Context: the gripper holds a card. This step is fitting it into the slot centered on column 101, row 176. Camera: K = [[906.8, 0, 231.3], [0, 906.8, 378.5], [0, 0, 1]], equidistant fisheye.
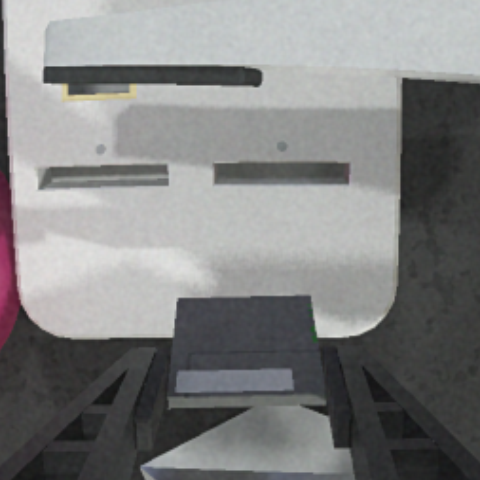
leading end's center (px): (243, 301)
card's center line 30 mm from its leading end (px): (246, 394)
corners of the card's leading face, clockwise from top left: (177, 297), (310, 294), (310, 304), (177, 307)
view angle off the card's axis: 28°
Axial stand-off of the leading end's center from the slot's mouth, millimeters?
Unclear from nearly end-on: roughly 12 to 31 mm. A look from the side would help.
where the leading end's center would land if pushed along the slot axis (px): (245, 280)
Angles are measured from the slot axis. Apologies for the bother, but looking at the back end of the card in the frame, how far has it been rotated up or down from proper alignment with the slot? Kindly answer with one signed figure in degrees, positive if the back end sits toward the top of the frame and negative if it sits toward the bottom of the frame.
-14°
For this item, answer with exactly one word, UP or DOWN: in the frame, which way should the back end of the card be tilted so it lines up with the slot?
UP
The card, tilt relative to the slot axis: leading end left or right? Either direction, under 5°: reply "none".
none
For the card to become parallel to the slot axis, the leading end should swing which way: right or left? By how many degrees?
right, 2°
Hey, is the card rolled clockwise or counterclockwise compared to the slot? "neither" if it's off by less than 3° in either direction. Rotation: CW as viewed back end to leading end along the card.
neither
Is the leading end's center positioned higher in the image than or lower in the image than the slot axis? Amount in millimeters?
lower, 21 mm
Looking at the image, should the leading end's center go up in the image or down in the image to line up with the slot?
up
